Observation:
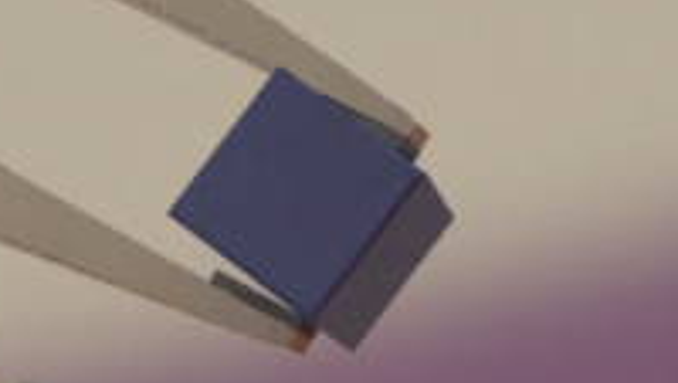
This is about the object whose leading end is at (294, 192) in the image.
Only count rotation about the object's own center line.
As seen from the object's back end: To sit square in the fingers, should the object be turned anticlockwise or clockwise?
Clockwise
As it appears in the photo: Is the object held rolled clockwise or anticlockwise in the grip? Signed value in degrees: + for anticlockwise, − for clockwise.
-7.5
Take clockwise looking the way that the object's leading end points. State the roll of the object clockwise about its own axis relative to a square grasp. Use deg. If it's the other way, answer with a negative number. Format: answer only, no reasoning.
-7.5
